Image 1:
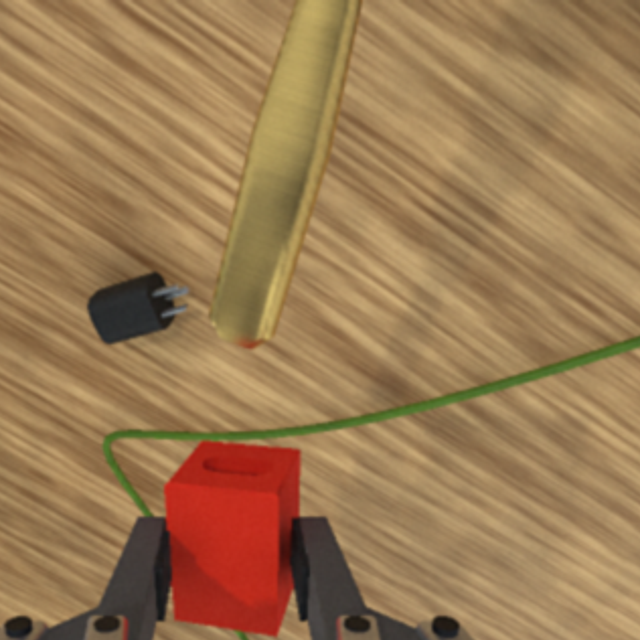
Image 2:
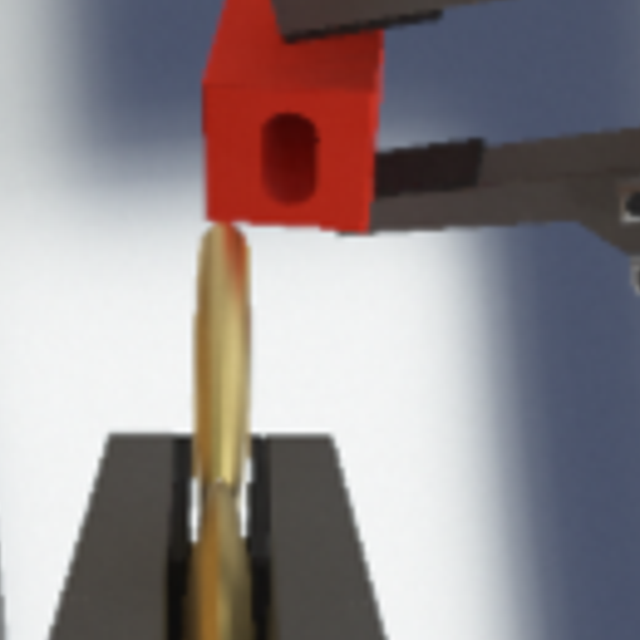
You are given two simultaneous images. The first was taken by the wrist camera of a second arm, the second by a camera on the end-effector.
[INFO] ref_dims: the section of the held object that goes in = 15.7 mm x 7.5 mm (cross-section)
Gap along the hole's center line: 28.1 mm
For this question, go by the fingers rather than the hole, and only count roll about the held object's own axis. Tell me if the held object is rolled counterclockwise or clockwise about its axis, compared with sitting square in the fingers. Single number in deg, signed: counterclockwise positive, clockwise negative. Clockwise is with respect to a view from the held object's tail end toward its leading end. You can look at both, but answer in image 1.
0
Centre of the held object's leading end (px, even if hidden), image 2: (223, 267)
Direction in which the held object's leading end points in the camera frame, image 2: [0.01, -0.35, 0.94]
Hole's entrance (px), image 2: (288, 159)
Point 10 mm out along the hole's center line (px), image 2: (282, 194)
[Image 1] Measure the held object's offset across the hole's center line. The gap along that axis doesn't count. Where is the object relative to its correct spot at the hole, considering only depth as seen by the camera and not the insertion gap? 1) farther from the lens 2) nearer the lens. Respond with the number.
1
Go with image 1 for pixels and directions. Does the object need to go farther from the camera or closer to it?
Closer to the camera, by 6.8 mm.
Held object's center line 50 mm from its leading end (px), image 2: (221, 404)
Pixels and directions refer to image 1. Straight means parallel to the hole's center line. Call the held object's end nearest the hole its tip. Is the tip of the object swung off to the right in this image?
No.
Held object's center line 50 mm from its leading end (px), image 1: (304, 95)
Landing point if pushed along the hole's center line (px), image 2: (246, 163)
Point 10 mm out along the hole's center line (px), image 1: (236, 426)
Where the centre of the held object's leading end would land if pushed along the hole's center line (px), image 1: (239, 453)
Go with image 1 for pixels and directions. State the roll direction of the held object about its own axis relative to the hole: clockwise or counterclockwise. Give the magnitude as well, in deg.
0°
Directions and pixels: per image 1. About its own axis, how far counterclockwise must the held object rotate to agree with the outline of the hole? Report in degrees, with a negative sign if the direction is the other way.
0
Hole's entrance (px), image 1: (237, 465)
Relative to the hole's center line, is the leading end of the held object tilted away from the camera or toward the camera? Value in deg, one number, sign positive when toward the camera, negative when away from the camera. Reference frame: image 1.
-12
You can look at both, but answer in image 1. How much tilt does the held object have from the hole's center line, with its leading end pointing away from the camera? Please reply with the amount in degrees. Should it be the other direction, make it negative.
+12
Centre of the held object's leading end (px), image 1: (237, 340)
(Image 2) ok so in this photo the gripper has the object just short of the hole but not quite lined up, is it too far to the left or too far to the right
too far to the left
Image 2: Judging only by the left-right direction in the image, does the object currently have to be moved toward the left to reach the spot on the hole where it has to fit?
No
